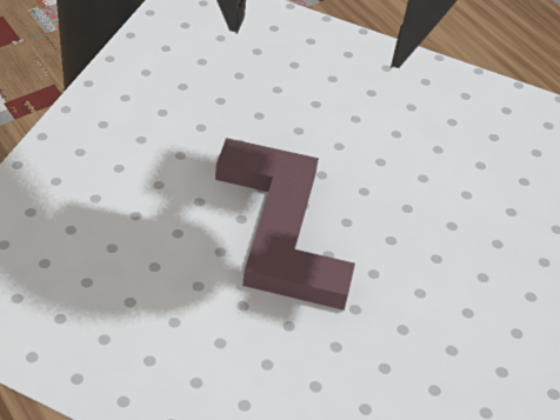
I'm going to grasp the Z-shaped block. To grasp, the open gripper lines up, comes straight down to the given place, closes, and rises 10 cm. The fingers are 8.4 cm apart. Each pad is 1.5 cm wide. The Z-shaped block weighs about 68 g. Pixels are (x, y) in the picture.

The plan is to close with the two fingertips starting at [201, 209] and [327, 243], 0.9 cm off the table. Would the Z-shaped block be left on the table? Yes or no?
No
